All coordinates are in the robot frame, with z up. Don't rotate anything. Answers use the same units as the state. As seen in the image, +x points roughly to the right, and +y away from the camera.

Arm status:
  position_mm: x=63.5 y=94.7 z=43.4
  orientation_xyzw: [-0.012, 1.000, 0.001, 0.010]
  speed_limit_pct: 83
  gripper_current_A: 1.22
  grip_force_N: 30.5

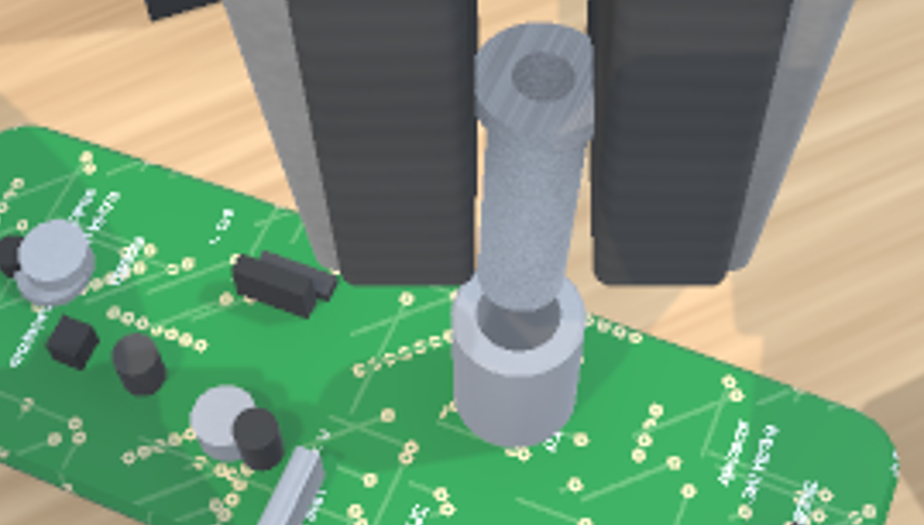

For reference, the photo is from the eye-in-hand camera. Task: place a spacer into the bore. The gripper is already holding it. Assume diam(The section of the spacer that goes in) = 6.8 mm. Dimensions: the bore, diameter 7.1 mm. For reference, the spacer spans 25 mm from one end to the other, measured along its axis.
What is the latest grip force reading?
30.5 N
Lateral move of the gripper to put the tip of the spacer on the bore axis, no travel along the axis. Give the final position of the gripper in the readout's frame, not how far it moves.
x=63.5 y=95.5 z=43.4
